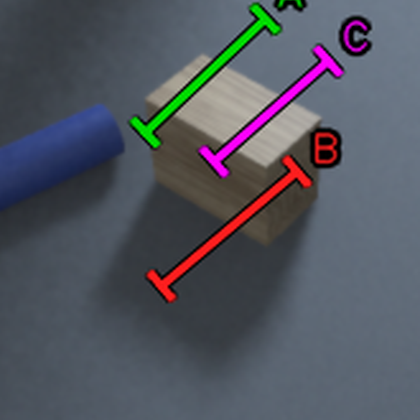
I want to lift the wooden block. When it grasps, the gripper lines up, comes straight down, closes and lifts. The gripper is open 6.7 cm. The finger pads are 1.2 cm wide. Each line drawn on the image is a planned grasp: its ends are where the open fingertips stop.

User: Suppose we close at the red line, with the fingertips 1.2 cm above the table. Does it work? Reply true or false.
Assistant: false
